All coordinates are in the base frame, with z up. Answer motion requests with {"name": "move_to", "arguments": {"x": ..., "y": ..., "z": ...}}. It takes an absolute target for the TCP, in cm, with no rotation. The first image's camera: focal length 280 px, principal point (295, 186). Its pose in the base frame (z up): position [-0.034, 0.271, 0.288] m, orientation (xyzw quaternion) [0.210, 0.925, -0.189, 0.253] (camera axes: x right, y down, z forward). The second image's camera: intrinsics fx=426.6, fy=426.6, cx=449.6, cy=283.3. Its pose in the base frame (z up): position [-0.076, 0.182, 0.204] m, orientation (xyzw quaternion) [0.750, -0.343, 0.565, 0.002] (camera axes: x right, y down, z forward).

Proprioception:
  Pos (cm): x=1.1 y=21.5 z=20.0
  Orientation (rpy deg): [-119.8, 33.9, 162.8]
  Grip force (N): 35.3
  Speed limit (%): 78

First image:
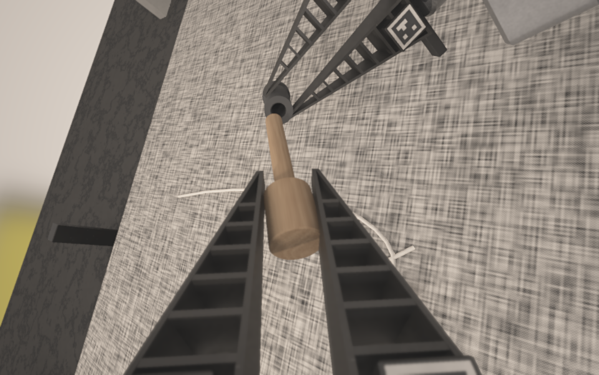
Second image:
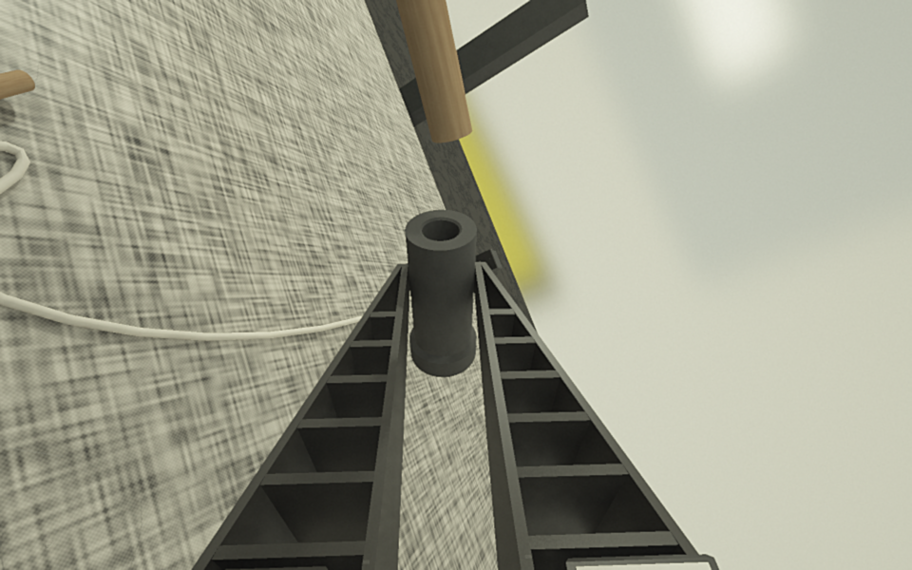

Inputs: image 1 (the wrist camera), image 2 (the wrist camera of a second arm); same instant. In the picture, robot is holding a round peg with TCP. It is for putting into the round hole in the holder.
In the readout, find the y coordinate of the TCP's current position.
21.5 cm
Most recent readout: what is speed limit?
78%
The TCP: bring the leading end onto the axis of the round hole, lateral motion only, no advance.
{"name": "move_to", "arguments": {"x": 0.8, "y": 21.6, "z": 19.8}}
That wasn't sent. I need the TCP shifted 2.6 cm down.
{"name": "move_to", "arguments": {"x": 1.1, "y": 21.5, "z": 17.4}}
